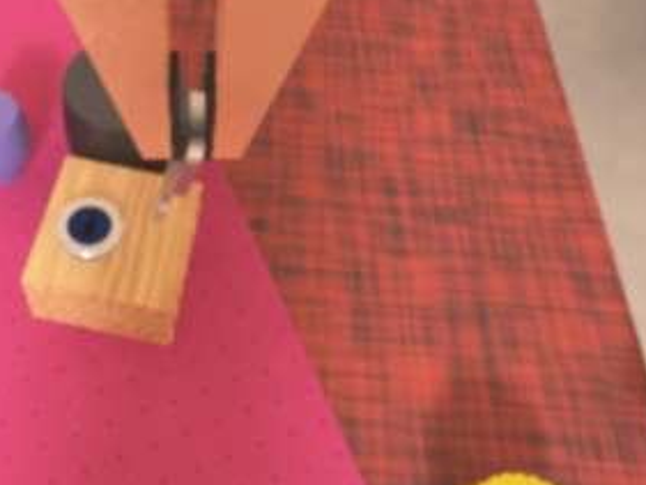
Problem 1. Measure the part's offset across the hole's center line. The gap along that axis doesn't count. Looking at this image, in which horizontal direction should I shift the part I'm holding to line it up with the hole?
To the left.
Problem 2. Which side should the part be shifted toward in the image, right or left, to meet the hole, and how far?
Left, 20.4 mm
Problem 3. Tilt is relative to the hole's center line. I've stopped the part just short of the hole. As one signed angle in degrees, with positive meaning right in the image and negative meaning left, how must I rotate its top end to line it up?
-11°
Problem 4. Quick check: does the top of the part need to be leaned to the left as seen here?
Yes.
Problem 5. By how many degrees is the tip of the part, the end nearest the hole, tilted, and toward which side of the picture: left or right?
11° to the left
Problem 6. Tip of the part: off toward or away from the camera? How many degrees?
Toward, 4°
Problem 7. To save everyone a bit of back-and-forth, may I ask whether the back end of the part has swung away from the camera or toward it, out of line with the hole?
Away
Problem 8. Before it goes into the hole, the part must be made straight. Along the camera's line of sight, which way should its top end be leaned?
Toward the camera
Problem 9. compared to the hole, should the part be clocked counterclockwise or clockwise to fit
clockwise
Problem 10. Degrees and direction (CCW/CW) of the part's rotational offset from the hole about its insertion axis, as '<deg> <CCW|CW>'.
11 CCW
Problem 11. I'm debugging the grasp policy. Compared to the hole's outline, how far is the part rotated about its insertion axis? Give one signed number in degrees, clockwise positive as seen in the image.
-11°
